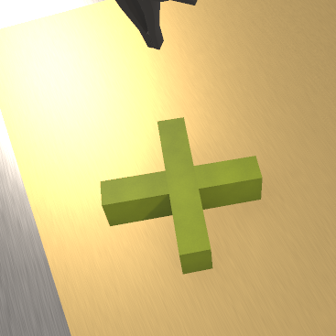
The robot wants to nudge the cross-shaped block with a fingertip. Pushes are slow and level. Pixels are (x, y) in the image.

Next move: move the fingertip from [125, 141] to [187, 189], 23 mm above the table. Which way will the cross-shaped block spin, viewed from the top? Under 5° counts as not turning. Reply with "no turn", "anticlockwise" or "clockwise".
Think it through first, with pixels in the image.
In the image, it goes mostly right.
The center of mass is at [183, 190]. Projected to the push's height, it's at [182, 186].
The push's line passes through the center of mass.
Pushing right, through the center of mass, slides it with almost no turn.
Answer: no turn
